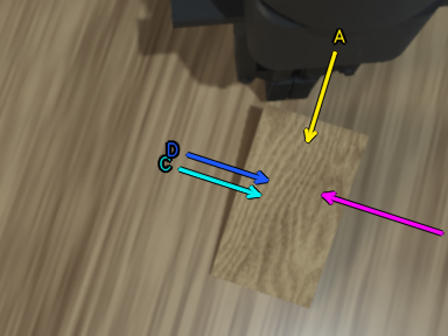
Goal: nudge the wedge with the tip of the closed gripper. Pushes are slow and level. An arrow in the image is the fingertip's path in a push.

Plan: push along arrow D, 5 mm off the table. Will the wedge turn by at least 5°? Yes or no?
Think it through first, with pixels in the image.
The push goes from (188, 154) to (266, 180).
In the image, it goes mostly right.
The center of mass is at (292, 186).
The push's line passes through the center of mass.
Pushing right, through the center of mass, slides it with almost no turn.
Answer: No
